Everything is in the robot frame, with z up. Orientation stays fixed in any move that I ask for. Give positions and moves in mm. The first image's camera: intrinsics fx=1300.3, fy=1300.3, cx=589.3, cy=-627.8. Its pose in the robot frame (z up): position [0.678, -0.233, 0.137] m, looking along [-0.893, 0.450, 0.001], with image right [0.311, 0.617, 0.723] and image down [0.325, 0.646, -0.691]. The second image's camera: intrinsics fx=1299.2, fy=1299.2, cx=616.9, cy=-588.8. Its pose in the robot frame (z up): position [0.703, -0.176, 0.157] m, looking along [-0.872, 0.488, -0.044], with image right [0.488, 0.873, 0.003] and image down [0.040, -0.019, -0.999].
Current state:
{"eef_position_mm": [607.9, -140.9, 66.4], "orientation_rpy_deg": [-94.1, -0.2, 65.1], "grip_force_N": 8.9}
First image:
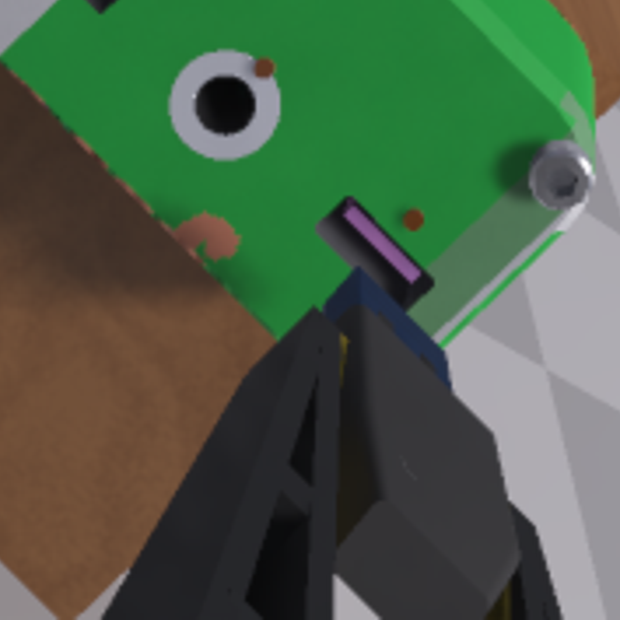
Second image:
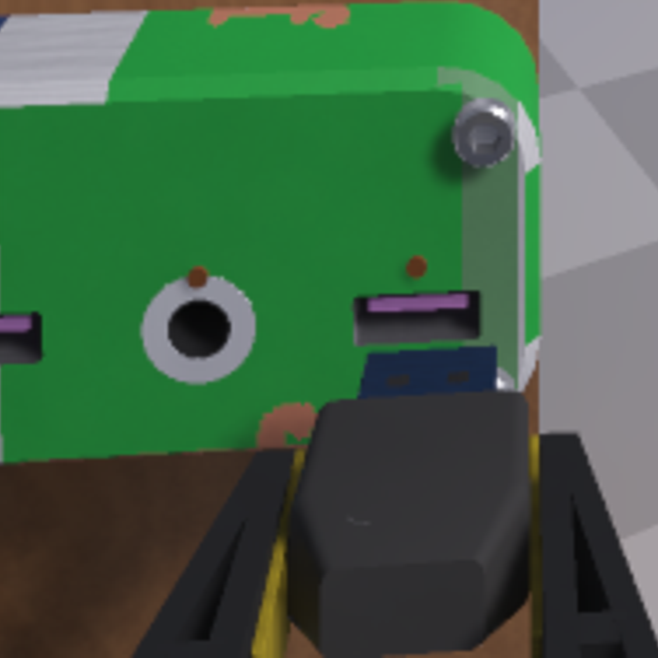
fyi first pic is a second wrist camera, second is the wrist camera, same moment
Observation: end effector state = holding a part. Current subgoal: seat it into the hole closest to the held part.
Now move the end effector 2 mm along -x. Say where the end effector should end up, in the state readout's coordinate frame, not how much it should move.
[605.9, -140.9, 66.4]
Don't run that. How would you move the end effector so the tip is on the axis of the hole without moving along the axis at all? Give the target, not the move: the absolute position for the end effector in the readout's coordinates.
[607.0, -142.7, 65.4]
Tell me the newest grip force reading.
8.9 N
